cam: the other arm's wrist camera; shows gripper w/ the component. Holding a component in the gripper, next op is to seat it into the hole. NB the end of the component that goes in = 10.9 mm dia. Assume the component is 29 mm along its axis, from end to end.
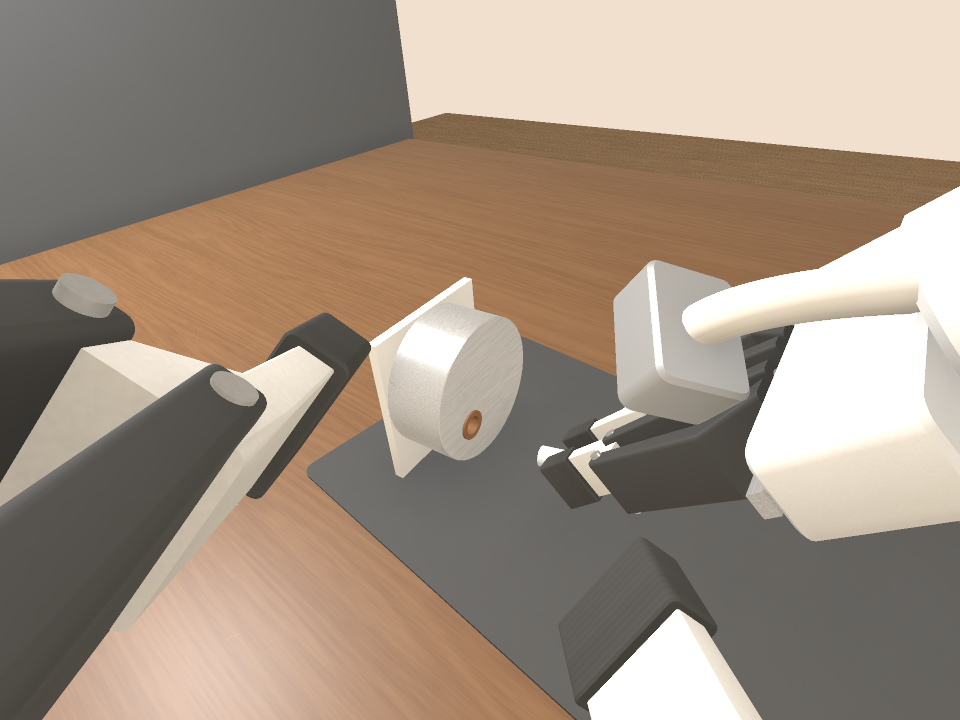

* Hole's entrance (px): (473, 425)
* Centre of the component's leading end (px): (541, 455)
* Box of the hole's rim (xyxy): [467, 415, 478, 434]
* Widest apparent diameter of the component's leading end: 21 px
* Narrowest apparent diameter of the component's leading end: 7 px
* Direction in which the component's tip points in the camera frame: [-0.87, -0.12, 0.48]
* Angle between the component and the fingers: 38.8 degrees
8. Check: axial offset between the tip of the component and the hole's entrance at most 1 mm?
No
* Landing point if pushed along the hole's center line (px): (470, 427)
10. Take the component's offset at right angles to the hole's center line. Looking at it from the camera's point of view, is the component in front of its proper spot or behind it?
front
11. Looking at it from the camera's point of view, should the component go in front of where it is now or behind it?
behind
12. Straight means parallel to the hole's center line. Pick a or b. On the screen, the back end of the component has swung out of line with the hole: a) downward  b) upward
b
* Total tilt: 9.3 degrees
